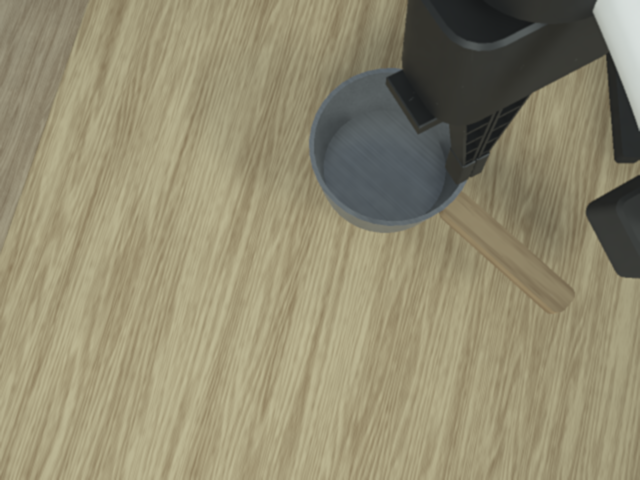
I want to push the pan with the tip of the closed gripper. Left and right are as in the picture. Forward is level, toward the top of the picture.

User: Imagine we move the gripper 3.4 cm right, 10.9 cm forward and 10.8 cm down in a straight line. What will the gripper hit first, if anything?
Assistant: Nothing
